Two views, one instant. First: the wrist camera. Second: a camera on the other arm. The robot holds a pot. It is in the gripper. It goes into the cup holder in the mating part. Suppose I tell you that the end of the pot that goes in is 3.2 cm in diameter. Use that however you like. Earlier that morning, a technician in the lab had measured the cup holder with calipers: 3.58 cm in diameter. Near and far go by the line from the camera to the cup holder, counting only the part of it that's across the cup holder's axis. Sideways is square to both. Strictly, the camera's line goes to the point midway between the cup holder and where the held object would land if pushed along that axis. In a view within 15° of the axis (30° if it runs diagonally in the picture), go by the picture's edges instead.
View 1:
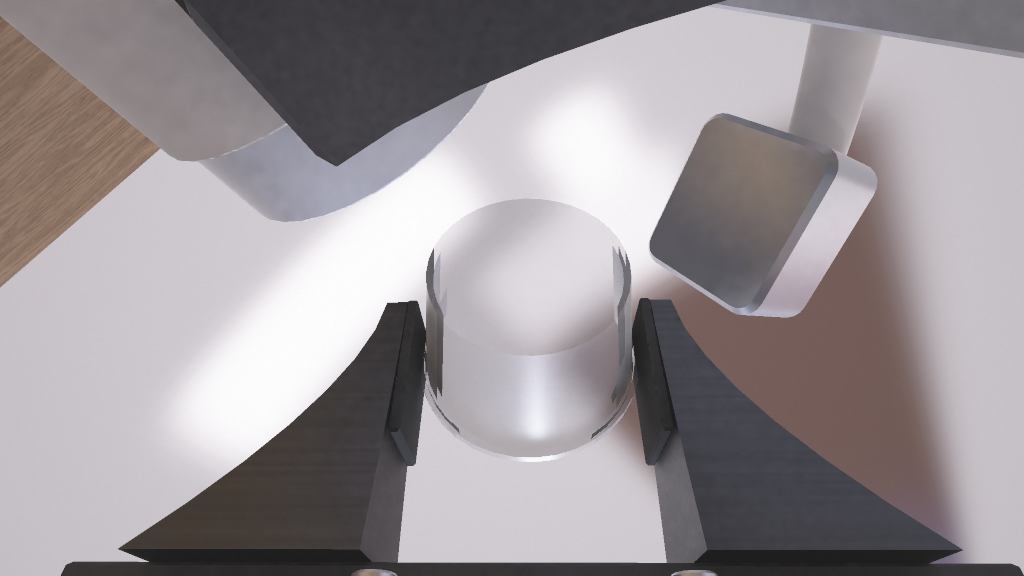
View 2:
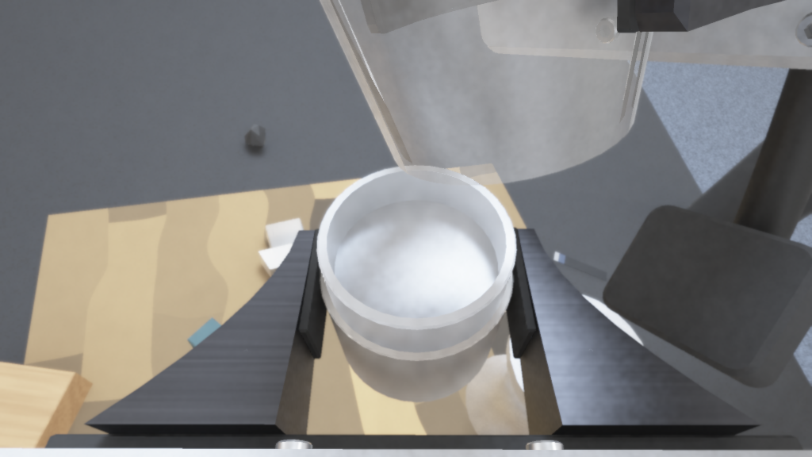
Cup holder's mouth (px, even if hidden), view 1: (369, 108)
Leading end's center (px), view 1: (528, 268)
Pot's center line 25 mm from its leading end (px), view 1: (528, 352)
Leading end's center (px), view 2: (504, 126)
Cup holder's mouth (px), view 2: (416, 235)
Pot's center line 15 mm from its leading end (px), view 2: (489, 10)
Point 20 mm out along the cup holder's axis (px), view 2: (416, 163)
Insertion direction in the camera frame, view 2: [0.02, 0.59, 0.81]
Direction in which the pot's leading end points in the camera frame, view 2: [0.25, 0.81, 0.53]
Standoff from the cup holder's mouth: 30 mm
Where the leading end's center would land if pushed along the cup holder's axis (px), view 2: (479, 246)
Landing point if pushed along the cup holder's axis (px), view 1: (422, 119)

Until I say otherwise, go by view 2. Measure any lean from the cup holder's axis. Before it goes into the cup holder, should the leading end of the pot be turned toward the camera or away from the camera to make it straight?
away

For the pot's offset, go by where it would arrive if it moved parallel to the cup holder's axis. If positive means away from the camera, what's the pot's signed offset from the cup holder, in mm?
-1 mm

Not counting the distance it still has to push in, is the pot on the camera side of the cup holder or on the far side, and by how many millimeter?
On the camera side, 1 mm.

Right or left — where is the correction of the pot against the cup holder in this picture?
Left

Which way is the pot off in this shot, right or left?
It's off to the right.

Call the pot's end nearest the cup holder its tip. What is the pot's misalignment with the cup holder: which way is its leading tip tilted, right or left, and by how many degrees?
Right, 16 degrees

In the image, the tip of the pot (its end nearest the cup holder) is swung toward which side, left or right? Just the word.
right
